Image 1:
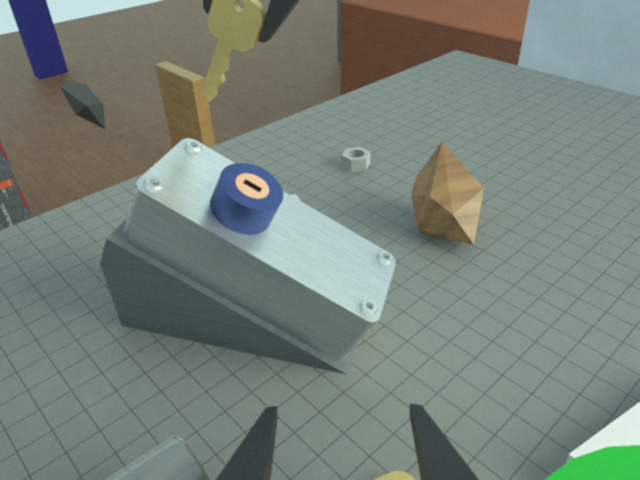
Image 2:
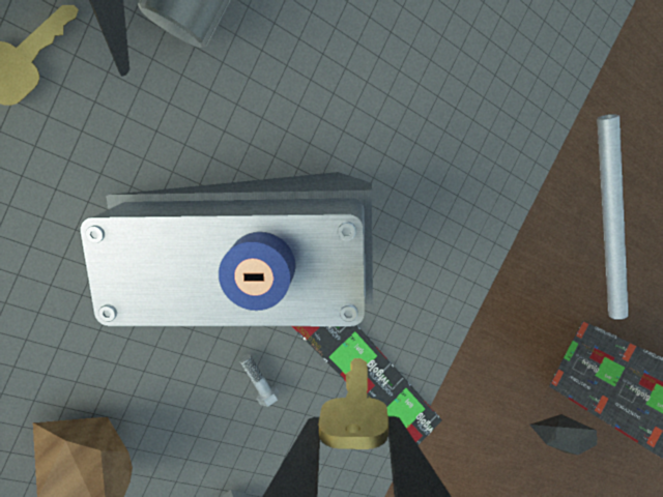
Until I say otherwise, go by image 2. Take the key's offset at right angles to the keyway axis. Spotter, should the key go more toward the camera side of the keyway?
Yes
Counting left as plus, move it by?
40.9 mm
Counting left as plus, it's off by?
-40.9 mm
